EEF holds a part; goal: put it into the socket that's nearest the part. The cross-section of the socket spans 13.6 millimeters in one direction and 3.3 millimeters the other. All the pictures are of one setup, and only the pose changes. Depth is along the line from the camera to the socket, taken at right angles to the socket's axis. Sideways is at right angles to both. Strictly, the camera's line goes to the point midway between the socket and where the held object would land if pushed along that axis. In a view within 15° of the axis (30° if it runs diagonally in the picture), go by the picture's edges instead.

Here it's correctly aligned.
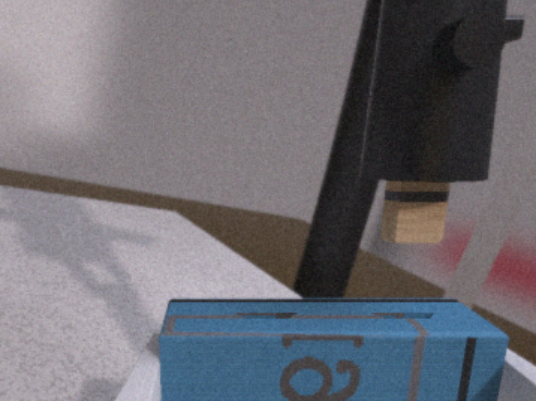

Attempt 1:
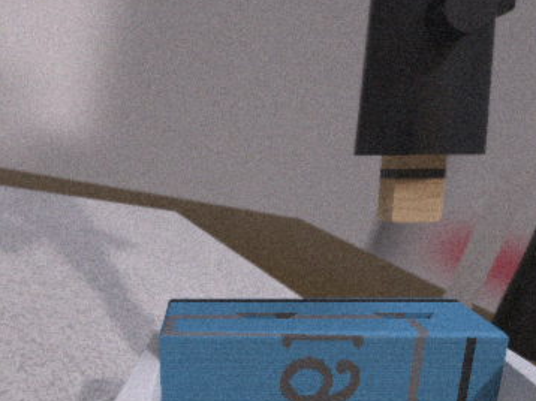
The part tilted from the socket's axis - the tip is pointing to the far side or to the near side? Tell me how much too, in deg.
near side, 2 degrees

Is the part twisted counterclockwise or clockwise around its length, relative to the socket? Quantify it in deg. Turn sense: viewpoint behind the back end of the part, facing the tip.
0 degrees

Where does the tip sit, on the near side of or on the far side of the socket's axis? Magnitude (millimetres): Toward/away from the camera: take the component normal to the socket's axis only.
near side, 1.7 mm

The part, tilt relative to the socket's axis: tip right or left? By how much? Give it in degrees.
right, 1 degree

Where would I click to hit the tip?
(411, 220)

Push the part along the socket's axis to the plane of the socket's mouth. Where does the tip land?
(400, 317)

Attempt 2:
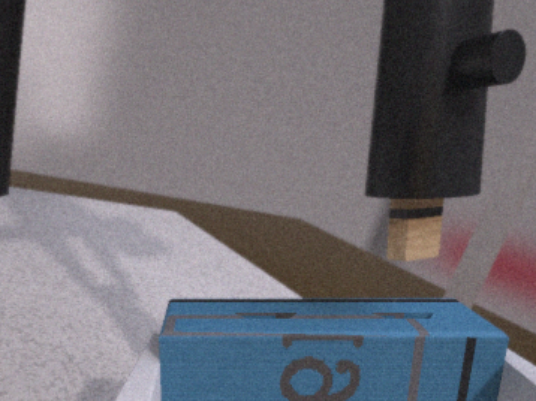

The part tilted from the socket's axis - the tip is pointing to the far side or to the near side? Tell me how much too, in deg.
near side, 1 degree

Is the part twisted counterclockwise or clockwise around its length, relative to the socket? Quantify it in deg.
counterclockwise, 24 degrees

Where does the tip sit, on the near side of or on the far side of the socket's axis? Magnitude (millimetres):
near side, 1.5 mm

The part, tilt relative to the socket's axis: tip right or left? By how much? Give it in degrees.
right, 2 degrees

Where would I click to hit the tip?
(416, 257)

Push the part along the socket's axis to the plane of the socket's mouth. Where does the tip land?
(408, 318)
